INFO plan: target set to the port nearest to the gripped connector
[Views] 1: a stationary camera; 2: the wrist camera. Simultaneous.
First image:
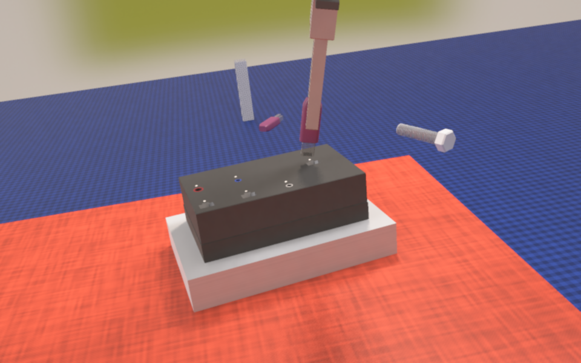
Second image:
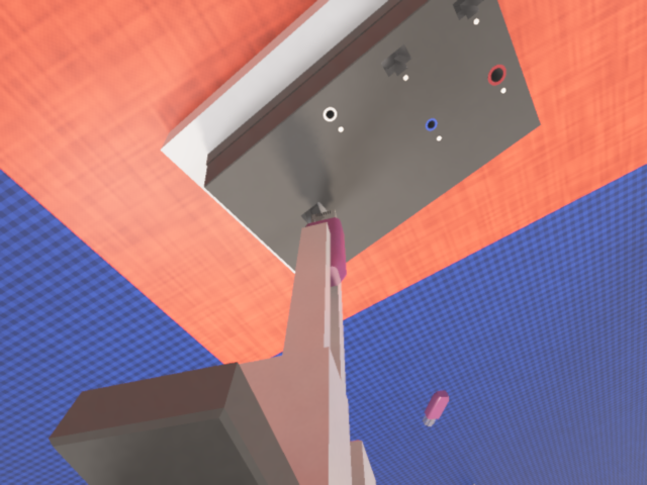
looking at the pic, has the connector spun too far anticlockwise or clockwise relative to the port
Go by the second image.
clockwise

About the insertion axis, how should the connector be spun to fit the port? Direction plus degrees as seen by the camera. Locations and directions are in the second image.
CCW 22°

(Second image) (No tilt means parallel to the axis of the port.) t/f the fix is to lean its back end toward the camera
false

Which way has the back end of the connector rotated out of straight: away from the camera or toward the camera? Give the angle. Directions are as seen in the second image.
Toward the camera, 9°

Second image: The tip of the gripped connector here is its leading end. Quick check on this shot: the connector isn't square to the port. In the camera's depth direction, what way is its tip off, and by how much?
Away from the camera, 9°

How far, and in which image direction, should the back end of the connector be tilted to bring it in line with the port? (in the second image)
10° to the right

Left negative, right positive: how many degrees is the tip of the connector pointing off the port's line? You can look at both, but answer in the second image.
10°

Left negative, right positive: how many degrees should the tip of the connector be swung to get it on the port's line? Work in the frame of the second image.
-10°

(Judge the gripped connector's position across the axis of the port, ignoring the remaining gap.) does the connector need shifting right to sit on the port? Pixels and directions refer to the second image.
no
